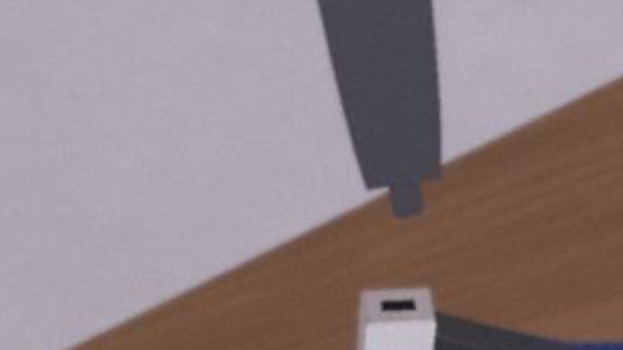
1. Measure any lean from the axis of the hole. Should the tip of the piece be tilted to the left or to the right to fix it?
The tip should be tilted to the left.
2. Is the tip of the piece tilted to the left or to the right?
The tip is tilted to the right.
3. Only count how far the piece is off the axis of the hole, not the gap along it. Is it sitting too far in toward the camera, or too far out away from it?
Too far in toward the camera
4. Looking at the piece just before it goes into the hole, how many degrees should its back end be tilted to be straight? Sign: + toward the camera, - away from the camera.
-10.0°
